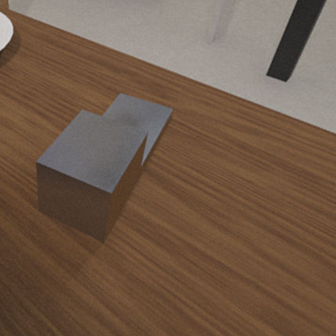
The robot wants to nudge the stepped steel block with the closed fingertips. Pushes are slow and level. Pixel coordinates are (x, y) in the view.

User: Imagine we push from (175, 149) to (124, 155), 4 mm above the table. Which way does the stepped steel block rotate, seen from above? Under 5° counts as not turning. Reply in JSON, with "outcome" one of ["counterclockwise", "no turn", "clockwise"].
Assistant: {"outcome": "counterclockwise"}
